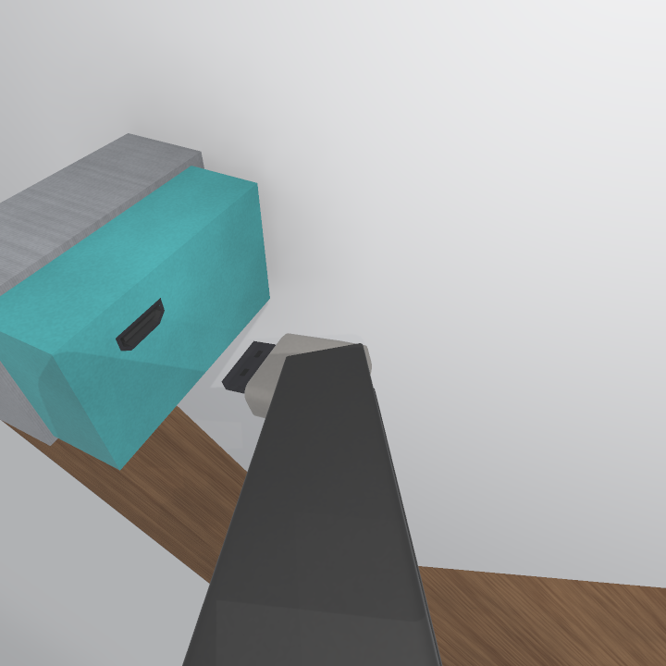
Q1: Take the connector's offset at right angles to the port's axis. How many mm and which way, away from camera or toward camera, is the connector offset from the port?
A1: 1.4 mm away from the camera.
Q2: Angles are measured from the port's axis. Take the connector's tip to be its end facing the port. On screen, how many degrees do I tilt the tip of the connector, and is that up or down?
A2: 8.6°, up
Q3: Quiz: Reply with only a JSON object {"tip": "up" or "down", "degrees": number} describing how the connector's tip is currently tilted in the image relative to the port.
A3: {"tip": "down", "degrees": 8.6}
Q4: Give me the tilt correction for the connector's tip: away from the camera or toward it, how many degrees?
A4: Toward the camera, 12.3°
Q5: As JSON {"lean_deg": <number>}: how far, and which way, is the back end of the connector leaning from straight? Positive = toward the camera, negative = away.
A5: {"lean_deg": 12.3}
